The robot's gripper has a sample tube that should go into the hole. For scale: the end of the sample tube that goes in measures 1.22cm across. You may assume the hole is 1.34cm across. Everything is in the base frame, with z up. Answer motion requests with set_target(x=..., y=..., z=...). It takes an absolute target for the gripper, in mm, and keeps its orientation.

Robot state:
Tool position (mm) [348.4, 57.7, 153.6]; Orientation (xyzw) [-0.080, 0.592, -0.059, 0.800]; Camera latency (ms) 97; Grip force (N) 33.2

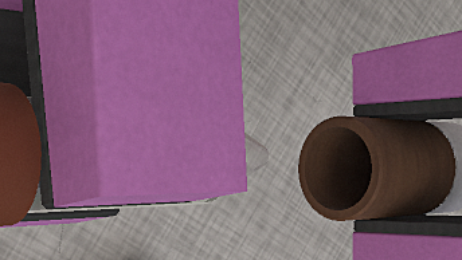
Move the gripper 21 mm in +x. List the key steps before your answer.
Now at [348.4, 57.7, 153.6]
Move by [21.0, 0.0, 0.0]
x: 348.4 + 21.0 = 369.4
y: 57.7 + 0.0 = 57.7
z: 153.6 + 0.0 = 153.6
Final answer: set_target(x=369.4, y=57.7, z=153.6)
